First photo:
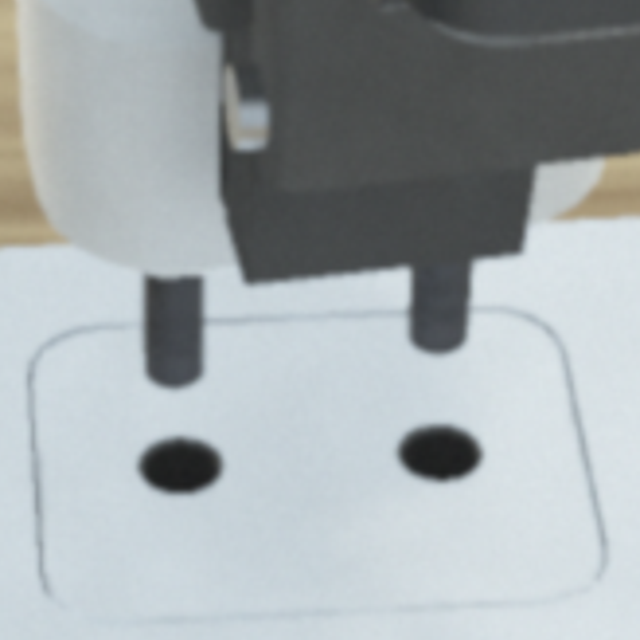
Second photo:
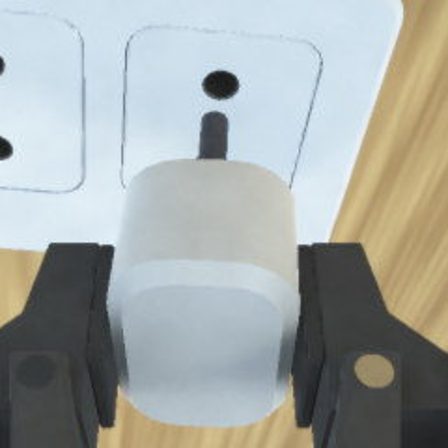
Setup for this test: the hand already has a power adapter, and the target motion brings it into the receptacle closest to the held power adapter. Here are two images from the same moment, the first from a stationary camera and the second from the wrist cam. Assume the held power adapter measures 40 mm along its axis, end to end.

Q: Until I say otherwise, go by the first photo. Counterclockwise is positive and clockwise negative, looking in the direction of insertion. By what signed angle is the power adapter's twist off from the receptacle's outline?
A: +6°
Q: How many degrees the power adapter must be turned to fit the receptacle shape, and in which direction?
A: 6° clockwise
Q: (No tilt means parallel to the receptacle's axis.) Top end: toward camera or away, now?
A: toward
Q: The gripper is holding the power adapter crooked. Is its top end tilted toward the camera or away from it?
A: toward
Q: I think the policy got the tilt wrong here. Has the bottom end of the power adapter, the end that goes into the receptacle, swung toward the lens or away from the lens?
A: away
